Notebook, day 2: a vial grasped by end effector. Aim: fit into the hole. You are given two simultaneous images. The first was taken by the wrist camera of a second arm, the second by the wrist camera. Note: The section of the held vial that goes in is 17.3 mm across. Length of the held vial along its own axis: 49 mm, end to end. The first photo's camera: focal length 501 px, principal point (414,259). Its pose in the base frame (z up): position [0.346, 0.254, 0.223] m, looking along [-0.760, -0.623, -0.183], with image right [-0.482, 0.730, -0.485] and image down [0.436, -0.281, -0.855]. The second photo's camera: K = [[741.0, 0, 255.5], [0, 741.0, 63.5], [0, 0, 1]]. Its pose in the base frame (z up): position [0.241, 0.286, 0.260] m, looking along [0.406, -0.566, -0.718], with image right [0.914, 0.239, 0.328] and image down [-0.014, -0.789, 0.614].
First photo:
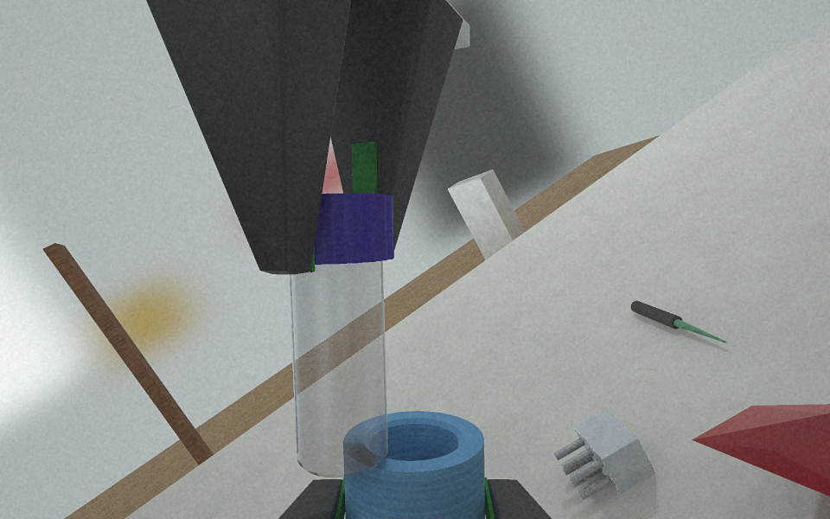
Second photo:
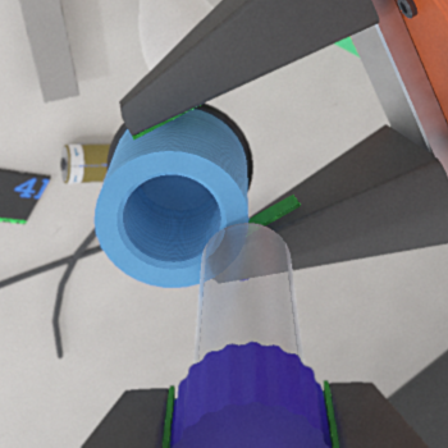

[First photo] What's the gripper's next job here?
Shift the vial 14.2 mm right and 8.2 mm away from the camera. Then slide it straight in.
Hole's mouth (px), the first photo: (413,437)
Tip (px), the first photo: (343,457)
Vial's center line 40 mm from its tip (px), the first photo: (335,248)
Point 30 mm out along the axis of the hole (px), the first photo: (410,295)
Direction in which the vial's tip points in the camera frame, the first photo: [0.02, 1.00, 0.07]
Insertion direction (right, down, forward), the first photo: [0.02, 1.00, 0.07]
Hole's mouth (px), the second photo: (171,221)
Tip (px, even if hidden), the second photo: (246,259)
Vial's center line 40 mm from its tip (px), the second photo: (249,415)
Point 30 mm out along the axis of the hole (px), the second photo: (155,320)
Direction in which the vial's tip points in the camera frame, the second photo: [-0.03, -0.30, 0.95]
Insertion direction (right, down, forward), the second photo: [-0.03, -0.30, 0.95]
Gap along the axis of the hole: 0.5 mm
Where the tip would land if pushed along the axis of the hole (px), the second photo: (246,258)
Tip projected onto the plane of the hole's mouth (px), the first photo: (343,459)
